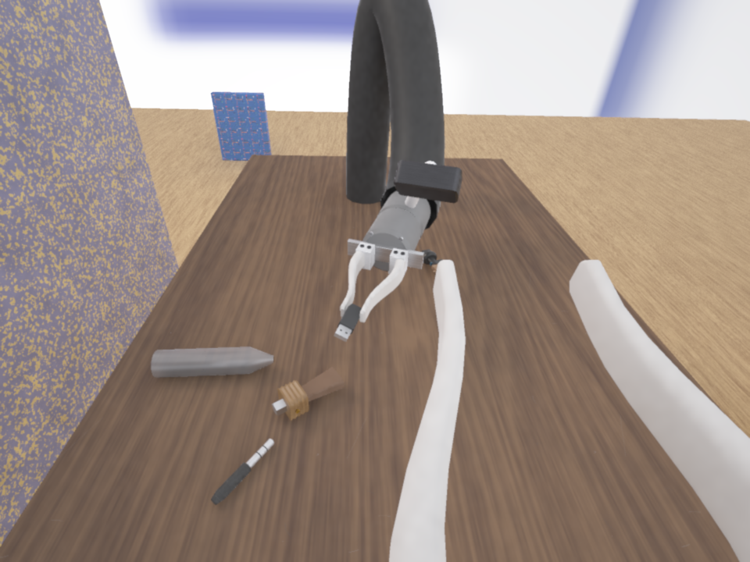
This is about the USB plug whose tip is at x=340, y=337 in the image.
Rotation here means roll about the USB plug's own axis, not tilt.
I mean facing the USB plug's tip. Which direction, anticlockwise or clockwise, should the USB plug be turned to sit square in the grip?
Anticlockwise

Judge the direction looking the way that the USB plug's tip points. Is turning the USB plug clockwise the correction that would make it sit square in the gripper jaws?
Yes

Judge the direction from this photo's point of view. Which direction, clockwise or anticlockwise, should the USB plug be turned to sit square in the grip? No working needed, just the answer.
Anticlockwise
